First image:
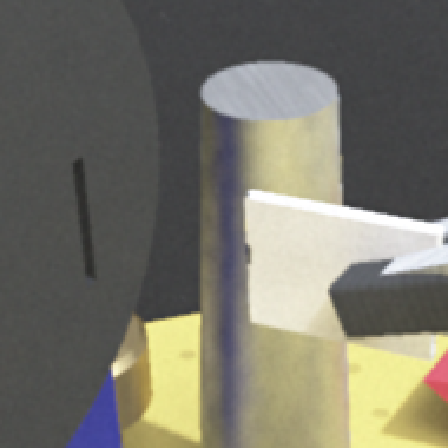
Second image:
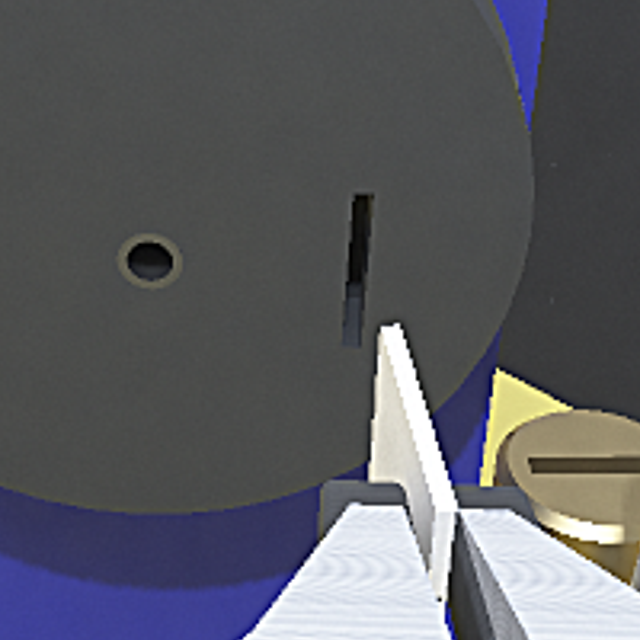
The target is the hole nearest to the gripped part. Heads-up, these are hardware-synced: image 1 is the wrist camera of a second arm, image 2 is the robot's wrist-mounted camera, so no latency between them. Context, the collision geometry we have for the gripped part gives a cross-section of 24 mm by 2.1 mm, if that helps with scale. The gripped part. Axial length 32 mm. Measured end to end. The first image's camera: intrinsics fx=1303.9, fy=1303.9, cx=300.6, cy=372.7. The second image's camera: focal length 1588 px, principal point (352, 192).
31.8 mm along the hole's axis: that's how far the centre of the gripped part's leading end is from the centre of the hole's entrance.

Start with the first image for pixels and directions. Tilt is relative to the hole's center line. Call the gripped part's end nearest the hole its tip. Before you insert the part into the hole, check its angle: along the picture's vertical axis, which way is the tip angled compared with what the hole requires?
Down
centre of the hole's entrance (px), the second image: (357, 273)
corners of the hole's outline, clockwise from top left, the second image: (353, 193), (374, 194), (360, 348), (341, 347)
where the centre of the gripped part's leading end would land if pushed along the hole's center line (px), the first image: (93, 208)
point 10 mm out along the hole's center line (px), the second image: (357, 314)
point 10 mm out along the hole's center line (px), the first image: (131, 239)
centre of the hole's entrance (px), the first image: (84, 223)
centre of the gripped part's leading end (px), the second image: (382, 408)
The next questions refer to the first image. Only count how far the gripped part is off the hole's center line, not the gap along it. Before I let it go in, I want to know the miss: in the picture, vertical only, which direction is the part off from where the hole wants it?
Up
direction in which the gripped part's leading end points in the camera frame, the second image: [-0.15, -0.49, 0.86]
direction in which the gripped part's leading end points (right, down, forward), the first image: [-0.93, -0.22, 0.31]
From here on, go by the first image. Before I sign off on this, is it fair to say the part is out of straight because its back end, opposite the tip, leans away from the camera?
Yes
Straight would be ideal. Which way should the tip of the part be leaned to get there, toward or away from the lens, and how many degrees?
Away from the lens, 6.4°
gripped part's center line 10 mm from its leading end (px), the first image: (306, 269)
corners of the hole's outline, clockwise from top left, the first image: (72, 163), (82, 156), (96, 280), (87, 287)
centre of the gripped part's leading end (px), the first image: (249, 258)
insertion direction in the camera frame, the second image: [0.00, -0.49, 0.87]
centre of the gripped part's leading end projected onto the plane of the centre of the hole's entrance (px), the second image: (377, 263)
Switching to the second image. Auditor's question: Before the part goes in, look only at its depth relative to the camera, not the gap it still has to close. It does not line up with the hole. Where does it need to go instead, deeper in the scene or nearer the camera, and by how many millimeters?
Deeper in the scene, 1.4 mm
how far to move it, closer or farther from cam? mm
farther, 1.4 mm
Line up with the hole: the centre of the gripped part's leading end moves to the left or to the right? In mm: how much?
2.8 mm left
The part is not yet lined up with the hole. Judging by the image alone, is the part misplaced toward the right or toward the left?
Toward the right
